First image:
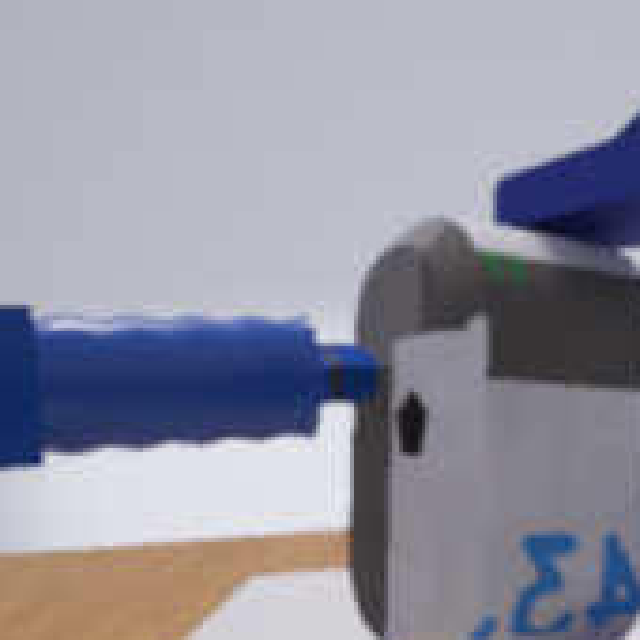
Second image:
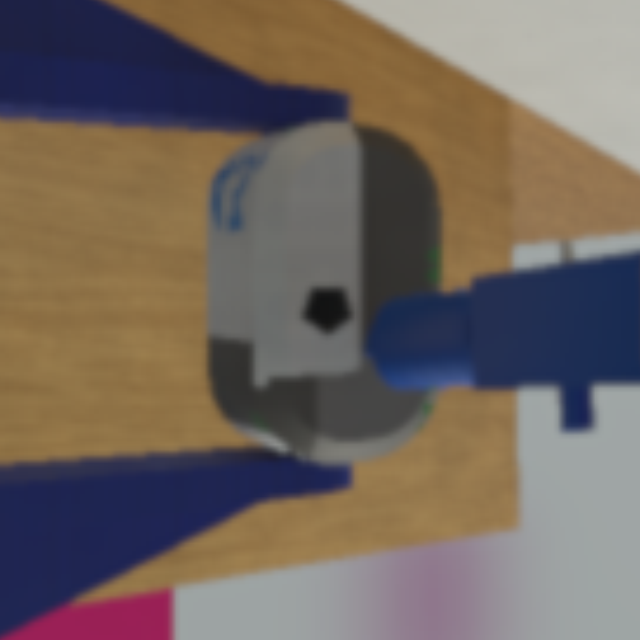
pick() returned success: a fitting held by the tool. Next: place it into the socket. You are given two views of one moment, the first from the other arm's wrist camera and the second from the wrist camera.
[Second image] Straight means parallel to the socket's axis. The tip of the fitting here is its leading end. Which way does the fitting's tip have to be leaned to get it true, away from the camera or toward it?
Away
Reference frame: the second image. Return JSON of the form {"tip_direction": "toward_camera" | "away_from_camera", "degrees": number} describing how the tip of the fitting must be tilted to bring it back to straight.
{"tip_direction": "away_from_camera", "degrees": 3.9}
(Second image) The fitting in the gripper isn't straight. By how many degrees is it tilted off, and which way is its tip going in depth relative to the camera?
3.9°, tip toward the camera
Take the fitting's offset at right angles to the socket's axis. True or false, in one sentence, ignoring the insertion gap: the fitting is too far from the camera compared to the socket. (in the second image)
True, it is too far from the camera.
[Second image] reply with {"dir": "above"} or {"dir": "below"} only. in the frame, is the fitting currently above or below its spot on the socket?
{"dir": "below"}
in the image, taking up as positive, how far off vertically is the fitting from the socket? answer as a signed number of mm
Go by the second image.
-2.9 mm
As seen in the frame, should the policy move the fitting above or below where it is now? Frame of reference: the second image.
Above
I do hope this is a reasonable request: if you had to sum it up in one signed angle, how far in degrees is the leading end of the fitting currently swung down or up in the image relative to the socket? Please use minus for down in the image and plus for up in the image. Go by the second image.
-5.9°
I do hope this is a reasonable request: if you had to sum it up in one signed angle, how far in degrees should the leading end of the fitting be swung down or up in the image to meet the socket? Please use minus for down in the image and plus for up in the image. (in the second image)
+5.9°
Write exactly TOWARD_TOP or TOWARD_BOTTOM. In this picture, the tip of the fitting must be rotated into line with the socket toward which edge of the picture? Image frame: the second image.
TOWARD_TOP
